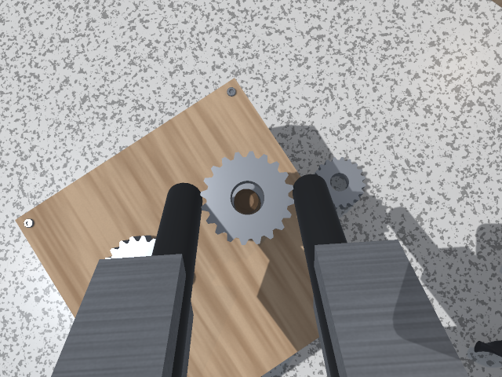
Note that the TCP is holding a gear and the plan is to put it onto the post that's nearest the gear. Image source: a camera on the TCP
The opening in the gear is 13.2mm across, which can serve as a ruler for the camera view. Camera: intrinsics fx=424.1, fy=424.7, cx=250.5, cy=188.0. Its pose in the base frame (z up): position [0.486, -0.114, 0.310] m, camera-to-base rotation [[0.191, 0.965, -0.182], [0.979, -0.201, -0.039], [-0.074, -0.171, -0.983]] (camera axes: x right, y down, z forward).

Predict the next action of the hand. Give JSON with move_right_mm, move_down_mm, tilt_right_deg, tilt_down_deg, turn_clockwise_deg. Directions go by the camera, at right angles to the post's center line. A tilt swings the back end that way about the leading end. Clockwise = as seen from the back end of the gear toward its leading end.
{"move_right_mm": -0.7, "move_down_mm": 0.6, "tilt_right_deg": 0, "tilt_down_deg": 0, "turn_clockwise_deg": 0}
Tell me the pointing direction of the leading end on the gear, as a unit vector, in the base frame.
[-0.11, -0.05, -0.99]
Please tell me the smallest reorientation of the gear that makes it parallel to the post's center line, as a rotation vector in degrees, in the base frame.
[0, 0, 0]
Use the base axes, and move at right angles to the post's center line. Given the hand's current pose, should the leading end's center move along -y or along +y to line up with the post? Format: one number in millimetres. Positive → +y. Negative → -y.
-0.8
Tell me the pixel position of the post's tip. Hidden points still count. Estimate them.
[246, 200]
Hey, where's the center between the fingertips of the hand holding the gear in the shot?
[247, 192]
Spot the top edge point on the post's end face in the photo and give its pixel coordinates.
[246, 192]
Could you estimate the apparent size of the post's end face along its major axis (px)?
15 px
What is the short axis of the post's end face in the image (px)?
15 px
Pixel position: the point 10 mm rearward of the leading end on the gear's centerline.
[247, 197]
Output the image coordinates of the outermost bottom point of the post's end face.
[246, 208]
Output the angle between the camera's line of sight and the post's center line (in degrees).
2.9°
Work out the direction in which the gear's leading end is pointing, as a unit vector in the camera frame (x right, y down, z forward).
[0.00, 0.07, 1.00]
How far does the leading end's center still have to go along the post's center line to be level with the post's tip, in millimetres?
Hard to tell from nearly end-on: roughly 0 to 10 mm. A side view would help.
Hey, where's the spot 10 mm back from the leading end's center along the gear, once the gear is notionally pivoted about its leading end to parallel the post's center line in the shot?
[247, 197]
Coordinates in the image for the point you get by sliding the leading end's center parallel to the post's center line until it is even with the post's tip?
[247, 199]
